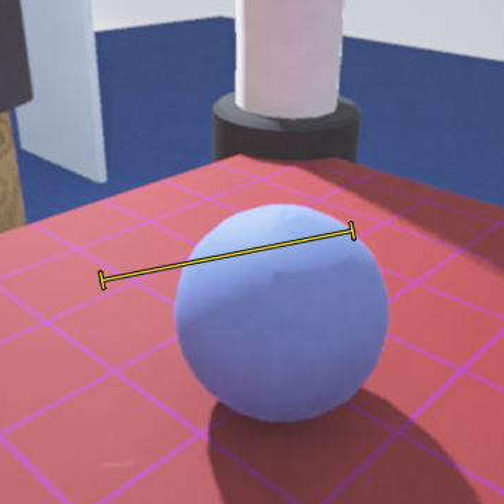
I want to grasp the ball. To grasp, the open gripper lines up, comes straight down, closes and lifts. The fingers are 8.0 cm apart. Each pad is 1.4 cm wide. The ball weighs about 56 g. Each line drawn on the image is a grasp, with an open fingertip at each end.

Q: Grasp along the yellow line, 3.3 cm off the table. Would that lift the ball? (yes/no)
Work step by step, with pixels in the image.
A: Open fingertips: [102, 280] and [352, 230]
Way in: clear.
The fingers overlap it by 1.6 cm from their tips.
They meet a corner or a slope.
That's too steep for friction to hold.
Answer: no
